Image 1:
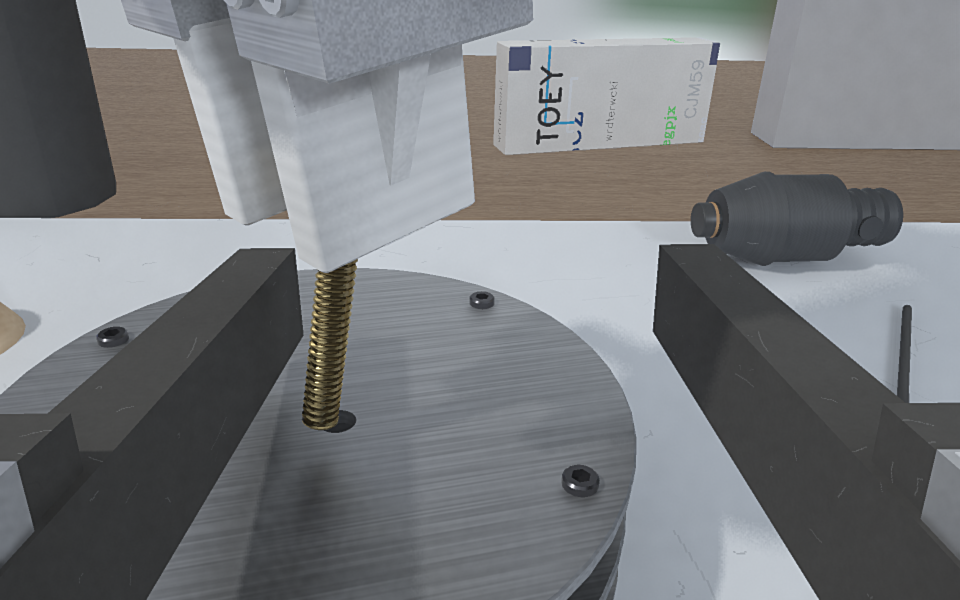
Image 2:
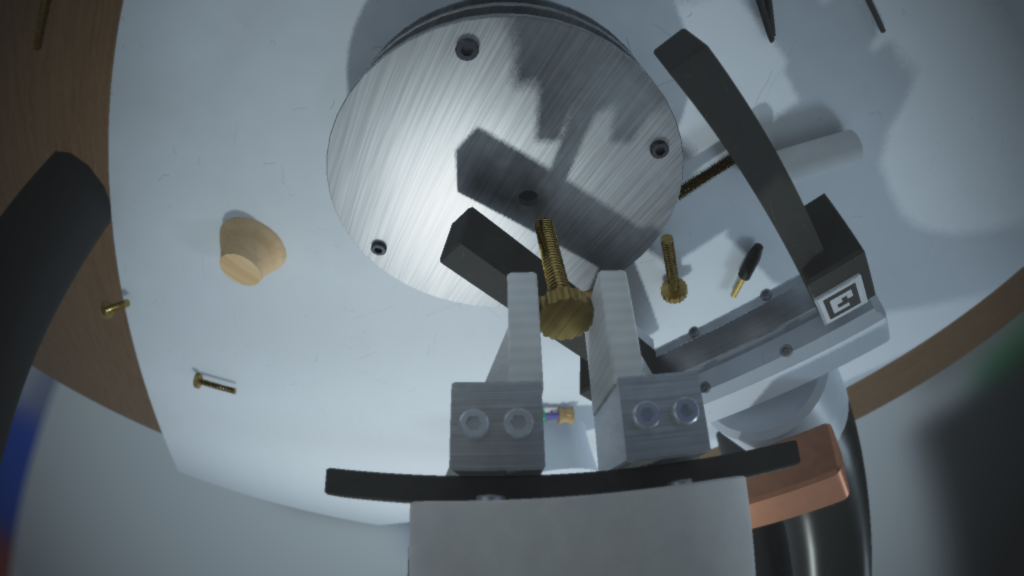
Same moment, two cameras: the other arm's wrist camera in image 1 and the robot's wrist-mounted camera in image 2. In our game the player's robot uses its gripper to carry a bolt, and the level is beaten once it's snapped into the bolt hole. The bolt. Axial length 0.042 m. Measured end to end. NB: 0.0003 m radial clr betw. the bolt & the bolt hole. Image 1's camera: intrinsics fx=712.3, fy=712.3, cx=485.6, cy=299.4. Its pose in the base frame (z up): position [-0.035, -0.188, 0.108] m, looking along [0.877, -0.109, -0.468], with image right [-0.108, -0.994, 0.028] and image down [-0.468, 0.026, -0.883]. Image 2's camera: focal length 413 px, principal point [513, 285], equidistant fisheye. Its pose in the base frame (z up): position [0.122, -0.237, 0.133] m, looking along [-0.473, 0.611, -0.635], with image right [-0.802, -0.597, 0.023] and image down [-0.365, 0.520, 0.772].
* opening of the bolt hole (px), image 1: [337, 421]
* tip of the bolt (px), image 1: [319, 420]
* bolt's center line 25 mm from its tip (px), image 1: [335, 280]
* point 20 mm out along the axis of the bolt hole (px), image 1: [329, 322]
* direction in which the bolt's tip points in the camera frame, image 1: [-0.18, 0.90, 0.39]
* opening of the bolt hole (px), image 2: [528, 198]
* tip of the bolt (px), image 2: [543, 224]
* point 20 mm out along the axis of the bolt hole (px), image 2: [531, 242]
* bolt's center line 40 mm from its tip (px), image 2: [564, 313]
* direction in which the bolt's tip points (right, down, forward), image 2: [-0.07, -0.65, 0.76]
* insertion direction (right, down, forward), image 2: [-0.02, -0.77, 0.63]
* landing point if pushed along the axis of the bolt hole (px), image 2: [542, 212]
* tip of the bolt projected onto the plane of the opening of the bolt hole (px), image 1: [322, 449]
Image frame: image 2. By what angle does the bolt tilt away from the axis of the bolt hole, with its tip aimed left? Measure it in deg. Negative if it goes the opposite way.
4
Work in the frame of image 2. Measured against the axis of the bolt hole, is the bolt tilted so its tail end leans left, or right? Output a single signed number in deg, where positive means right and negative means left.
4
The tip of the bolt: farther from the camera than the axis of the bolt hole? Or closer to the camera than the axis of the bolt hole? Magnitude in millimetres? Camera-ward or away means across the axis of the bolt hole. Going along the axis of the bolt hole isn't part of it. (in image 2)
farther, 6.4 mm
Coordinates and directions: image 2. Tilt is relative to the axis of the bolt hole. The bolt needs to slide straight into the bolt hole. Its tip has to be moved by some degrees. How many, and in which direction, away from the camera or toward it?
10 degrees, toward the camera.
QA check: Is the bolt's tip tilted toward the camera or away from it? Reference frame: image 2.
The tip is tilted 10° away from the camera.
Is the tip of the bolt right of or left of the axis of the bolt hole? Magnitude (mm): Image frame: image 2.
right, 4.1 mm
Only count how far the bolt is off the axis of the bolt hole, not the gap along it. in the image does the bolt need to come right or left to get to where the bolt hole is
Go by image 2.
left
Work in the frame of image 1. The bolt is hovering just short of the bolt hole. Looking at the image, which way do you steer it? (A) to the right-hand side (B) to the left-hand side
A
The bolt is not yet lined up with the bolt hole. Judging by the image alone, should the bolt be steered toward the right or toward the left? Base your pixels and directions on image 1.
Toward the right
